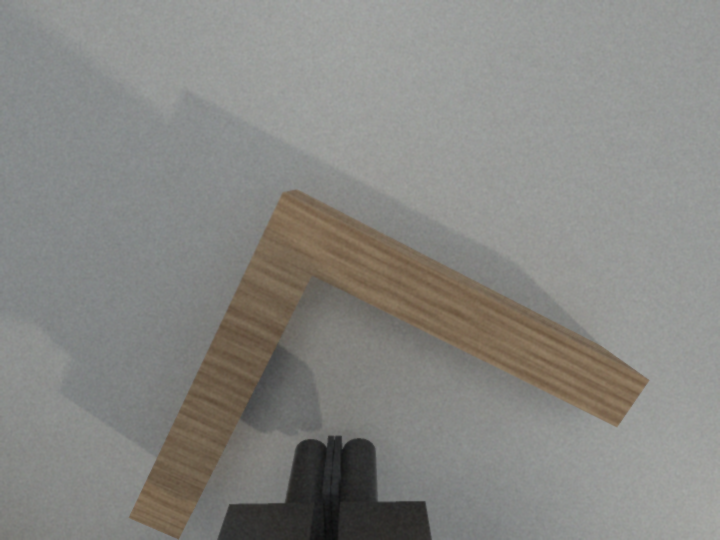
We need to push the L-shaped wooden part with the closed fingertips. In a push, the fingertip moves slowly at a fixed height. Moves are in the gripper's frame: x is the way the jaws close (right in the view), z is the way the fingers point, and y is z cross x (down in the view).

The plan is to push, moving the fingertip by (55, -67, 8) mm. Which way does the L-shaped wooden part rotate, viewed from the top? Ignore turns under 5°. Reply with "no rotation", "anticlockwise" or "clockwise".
anticlockwise

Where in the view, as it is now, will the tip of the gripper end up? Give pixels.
(522, 249)
